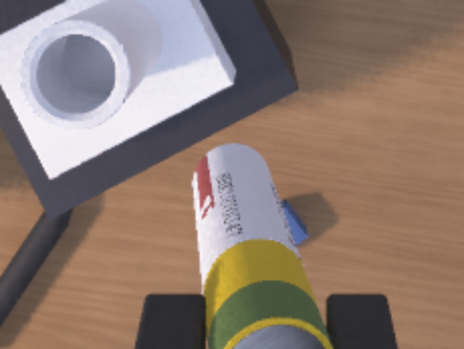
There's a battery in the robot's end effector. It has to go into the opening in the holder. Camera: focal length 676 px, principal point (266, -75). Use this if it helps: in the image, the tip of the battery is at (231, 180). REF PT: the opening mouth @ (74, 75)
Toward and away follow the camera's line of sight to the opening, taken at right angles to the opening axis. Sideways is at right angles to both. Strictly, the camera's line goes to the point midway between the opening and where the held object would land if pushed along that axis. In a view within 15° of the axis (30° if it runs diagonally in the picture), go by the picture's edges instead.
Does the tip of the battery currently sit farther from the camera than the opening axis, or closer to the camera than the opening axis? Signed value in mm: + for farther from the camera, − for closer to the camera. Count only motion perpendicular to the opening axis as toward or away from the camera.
0.1
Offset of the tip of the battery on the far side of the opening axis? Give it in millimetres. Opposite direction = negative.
0.1
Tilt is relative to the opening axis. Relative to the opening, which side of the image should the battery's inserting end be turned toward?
Right
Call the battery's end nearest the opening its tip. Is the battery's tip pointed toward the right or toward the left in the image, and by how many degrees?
Toward the left, 10°
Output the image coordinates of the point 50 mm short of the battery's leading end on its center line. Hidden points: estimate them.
(261, 313)
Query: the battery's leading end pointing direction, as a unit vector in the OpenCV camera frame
[-0.15, -0.07, 0.99]
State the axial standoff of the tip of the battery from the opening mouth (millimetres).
8.3 mm
